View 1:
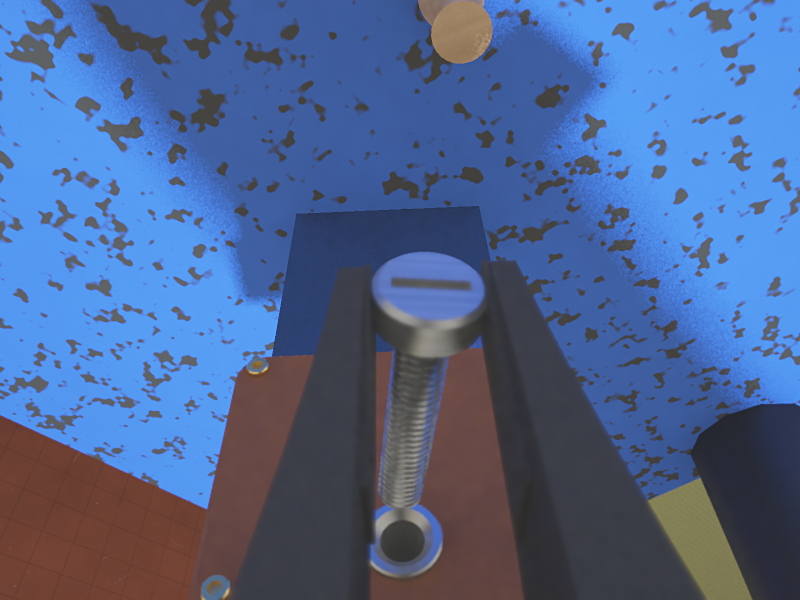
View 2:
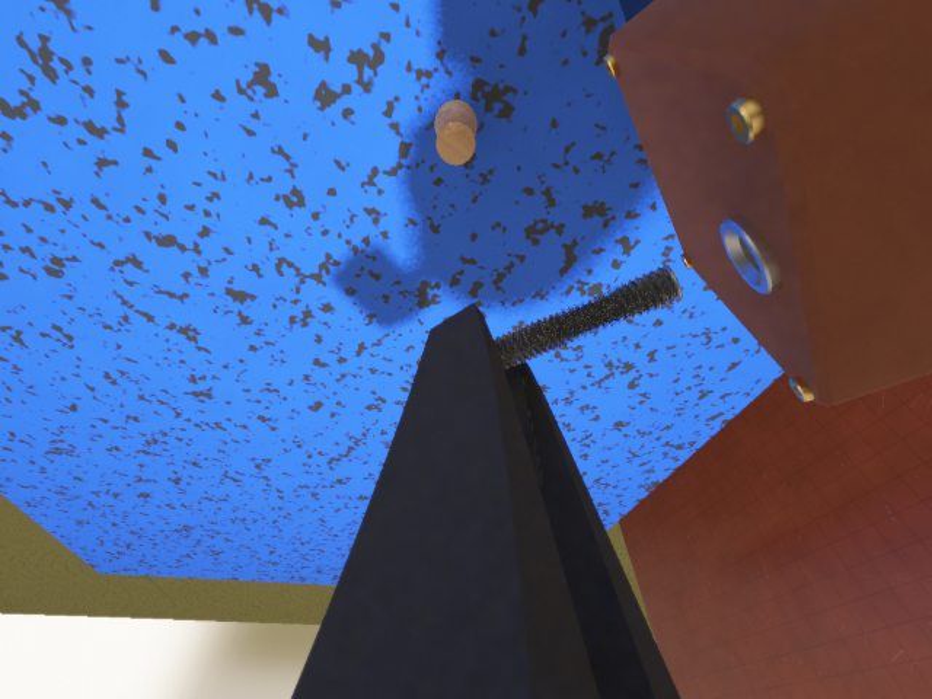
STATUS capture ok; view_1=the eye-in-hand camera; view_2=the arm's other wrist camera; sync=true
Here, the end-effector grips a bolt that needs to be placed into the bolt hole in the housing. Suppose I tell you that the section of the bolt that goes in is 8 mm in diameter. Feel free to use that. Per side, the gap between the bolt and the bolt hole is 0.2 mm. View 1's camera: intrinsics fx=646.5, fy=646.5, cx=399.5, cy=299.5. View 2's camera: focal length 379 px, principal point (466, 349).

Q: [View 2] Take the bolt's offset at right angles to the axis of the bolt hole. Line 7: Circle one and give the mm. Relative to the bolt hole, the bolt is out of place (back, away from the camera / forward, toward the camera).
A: Back, away from the camera, 1.8 mm

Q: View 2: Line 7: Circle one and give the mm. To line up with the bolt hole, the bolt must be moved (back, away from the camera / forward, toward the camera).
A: Forward, toward the camera, 1.8 mm

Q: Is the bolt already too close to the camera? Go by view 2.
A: No

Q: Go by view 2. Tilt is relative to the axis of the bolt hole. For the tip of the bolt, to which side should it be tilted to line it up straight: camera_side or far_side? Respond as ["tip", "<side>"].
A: ["tip", "camera_side"]

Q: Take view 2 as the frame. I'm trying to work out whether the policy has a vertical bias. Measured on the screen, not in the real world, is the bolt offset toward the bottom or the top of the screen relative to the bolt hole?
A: Top

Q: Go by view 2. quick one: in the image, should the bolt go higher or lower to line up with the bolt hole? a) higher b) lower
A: b

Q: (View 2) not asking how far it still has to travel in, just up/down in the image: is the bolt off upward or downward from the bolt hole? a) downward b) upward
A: b

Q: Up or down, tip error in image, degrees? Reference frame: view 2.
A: Down 5°

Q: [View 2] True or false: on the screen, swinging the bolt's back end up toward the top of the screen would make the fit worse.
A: True

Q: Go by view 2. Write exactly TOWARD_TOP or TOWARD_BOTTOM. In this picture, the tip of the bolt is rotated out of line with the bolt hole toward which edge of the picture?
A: TOWARD_BOTTOM
